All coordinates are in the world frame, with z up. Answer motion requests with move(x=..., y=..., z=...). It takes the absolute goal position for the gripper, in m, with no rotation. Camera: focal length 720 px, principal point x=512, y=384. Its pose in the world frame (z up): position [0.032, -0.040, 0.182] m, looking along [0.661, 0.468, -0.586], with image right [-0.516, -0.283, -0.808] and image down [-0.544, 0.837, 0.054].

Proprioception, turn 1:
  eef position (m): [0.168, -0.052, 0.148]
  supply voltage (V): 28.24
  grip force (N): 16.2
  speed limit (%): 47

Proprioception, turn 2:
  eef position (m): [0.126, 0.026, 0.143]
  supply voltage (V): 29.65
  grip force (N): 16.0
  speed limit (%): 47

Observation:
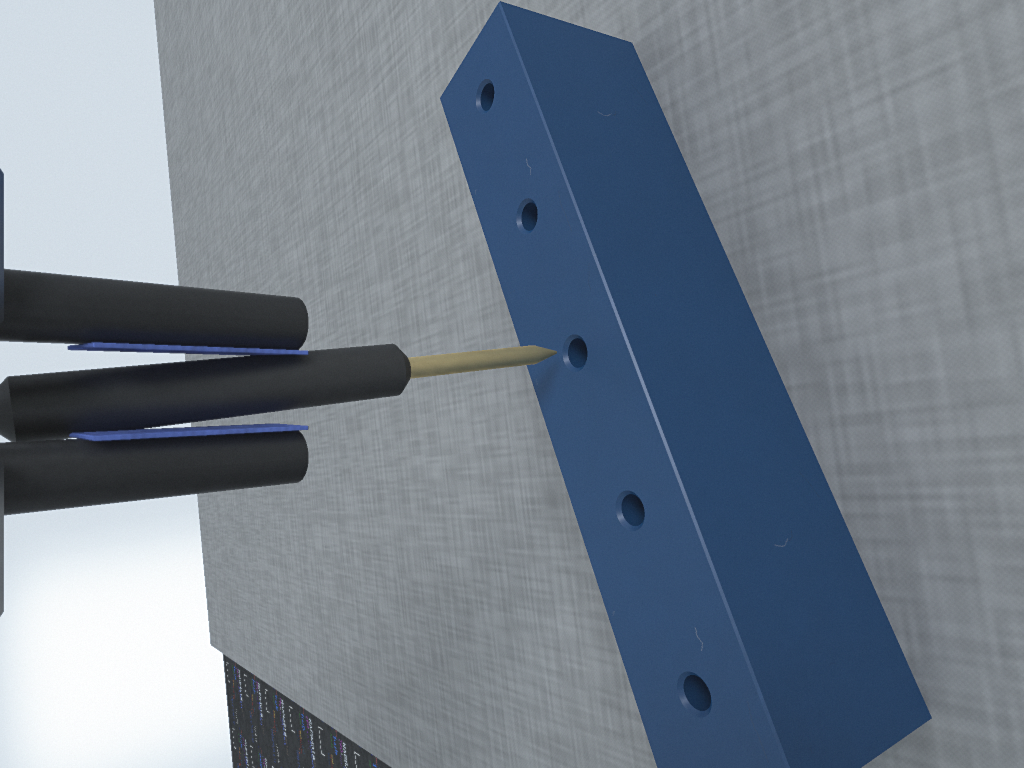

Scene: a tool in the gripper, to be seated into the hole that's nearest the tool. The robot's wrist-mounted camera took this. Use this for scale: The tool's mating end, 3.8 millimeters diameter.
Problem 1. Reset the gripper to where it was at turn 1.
move(x=0.168, y=-0.052, z=0.148)
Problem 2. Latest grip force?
16.0 N
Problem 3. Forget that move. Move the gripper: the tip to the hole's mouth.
move(x=0.123, y=0.025, z=0.141)
